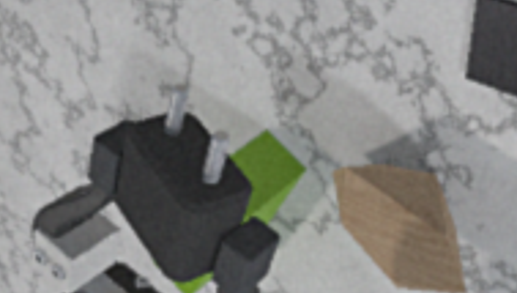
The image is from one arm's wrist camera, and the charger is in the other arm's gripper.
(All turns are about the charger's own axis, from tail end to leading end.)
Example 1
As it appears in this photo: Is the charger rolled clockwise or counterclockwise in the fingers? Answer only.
Clockwise
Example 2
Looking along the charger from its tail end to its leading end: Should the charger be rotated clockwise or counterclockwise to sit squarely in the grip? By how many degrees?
Clockwise, 15 degrees
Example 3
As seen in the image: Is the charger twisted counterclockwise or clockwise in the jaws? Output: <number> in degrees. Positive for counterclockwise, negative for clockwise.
-15
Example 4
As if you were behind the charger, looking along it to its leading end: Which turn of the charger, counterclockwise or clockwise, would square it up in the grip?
Clockwise
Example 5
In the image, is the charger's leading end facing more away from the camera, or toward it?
Toward
